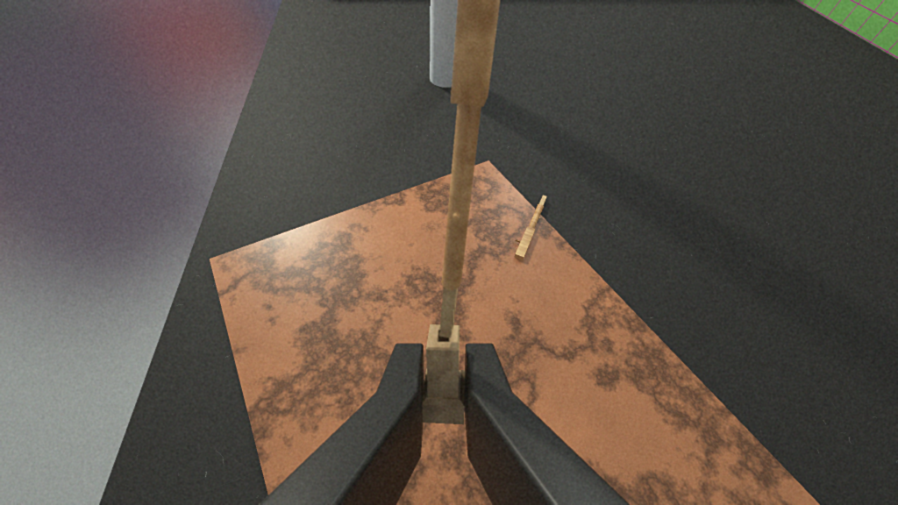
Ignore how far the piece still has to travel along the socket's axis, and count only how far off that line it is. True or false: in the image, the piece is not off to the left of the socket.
True
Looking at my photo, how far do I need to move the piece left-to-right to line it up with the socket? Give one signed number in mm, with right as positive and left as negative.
-1 mm
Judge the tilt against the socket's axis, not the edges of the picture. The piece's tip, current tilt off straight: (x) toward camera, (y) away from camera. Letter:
y
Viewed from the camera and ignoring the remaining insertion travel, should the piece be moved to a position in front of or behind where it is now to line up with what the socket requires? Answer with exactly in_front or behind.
behind
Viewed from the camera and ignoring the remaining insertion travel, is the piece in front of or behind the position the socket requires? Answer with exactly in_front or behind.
in_front
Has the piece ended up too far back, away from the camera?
No
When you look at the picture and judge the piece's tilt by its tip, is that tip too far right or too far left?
The tip is too far left.
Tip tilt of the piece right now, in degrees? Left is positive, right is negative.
+4°
